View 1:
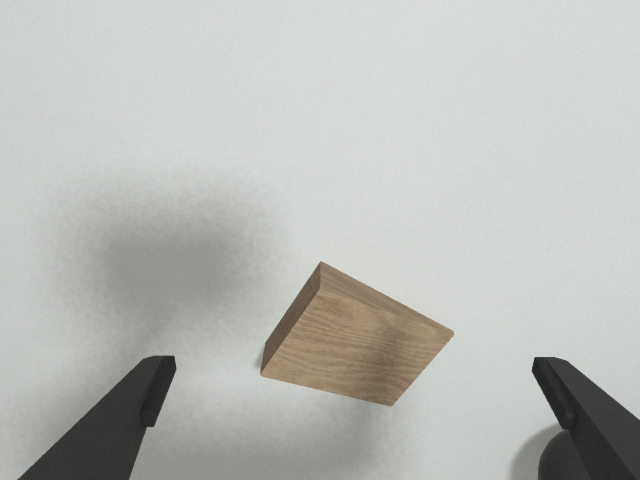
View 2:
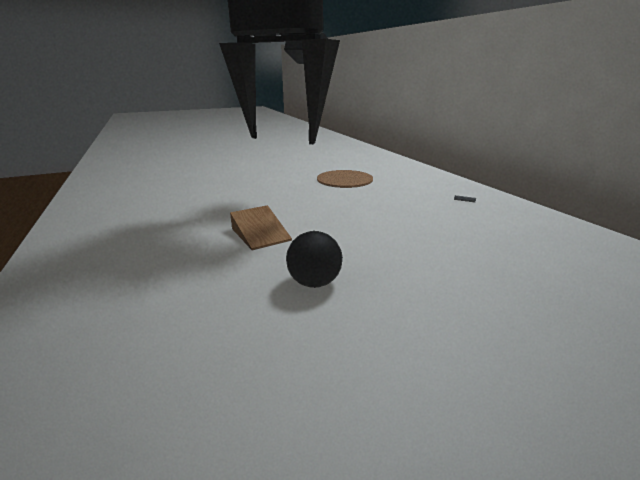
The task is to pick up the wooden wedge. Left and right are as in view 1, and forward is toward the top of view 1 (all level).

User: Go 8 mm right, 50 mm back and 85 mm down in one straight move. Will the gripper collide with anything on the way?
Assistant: No.
